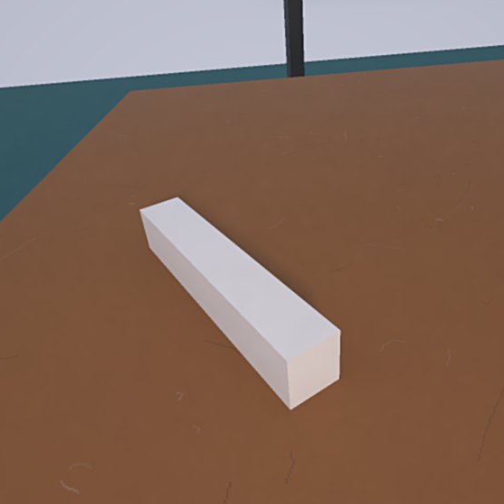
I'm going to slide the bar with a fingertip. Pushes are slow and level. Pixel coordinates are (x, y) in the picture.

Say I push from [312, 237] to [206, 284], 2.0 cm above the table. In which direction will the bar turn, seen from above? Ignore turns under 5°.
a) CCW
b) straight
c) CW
c
